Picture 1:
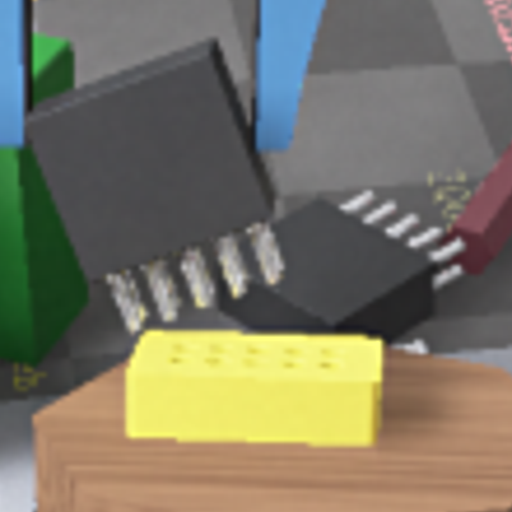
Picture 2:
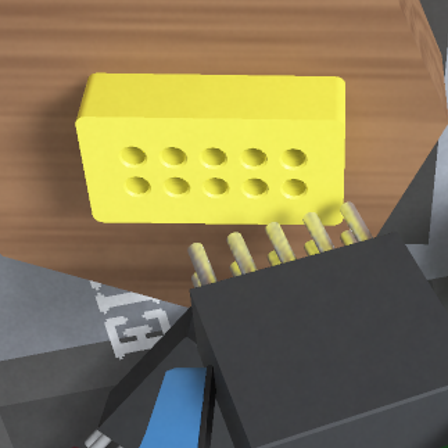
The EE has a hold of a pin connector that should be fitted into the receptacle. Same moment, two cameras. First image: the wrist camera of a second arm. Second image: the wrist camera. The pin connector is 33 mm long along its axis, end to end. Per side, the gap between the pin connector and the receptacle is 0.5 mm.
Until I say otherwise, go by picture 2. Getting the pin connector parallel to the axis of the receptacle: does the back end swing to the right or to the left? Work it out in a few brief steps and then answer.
Leading end at (273, 242)
30 mm back along its center line: (360, 421)
If it were straight, that would be at (260, 437)
The difference has a component of 99.0 px to the right
At about 9.1 px/mm, that's 99.0 / 9.1 = 10.9 mm
Its back end leans asin(10.9 / 30) = 21° that way, so its leading end points to the left
Answer: left
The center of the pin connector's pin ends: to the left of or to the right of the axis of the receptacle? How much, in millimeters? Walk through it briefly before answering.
Leading end at (273, 242), receptacle at (214, 173)
Gap along the axis ≈ 5.7 mm
Pushed straight in, it lands at (275, 211)
Its miss has a component of 64.4 px to the right
Scale that way ≈ 7.7 px/mm
Offset = 64.4 / 7.7 = 8.4 mm
Answer: 8.4 mm right
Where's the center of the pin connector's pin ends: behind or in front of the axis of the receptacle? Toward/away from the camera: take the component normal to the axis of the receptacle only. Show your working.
Picture 2: leading end at (273, 242), receptacle at (214, 173)
Picture 1: leading end at (207, 299), receptacle at (257, 355)
Let g be the gap along the axis, d the offset away from picture 2's camera, and s the offset to the right in picture 2
s ≈ 8.4 mm
In picture 2 it looks 7.8 mm out along the axis: 0.67 g + 0.74 d - 0.03 s = 7.8
In picture 1 it looks 7.7 mm out along the axis: 0.95 g + 0.32 d + 0.06 s = 7.7
Solving: g = 5.6 mm, d = 5.8 mm
Answer: behind
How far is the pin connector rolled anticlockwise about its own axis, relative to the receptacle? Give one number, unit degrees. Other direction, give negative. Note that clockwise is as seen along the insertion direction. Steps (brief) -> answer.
Across its leading end, its midline runs from (189, 264) to (353, 220)
Matched to the receptacle, that would run from (189, 263) to (353, 221)
So it's rolled about 1° anticlockwise
Answer: 1
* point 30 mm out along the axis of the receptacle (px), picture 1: (262, 139)
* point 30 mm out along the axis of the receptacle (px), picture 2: (190, 357)
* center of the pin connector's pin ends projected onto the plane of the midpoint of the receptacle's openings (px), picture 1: (206, 338)
